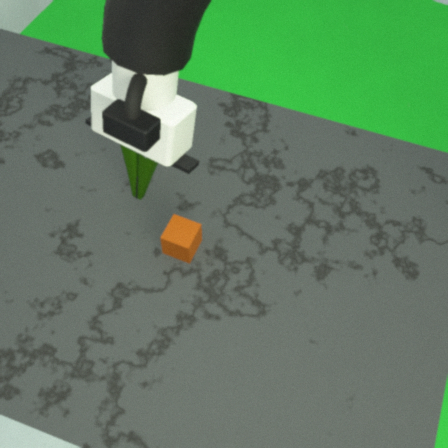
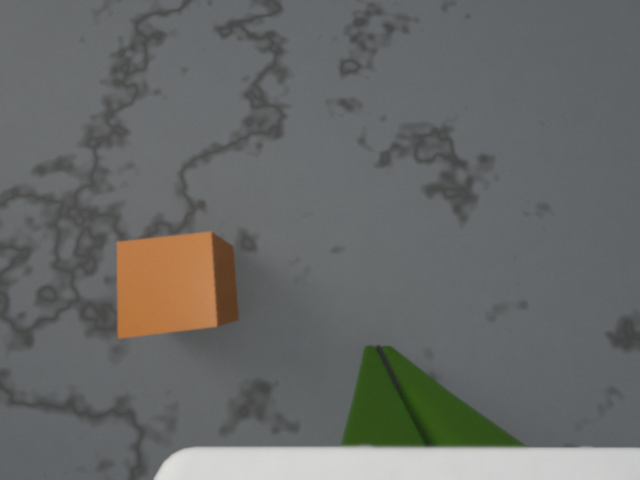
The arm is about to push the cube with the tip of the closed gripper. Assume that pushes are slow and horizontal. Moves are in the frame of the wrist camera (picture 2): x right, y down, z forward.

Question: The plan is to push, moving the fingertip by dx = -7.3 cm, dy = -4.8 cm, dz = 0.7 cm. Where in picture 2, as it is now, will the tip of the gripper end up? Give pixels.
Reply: (194, 229)

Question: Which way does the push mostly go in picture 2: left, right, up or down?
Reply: left

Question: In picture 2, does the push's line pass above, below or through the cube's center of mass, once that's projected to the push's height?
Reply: Above it

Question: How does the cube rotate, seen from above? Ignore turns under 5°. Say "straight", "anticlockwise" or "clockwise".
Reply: anticlockwise
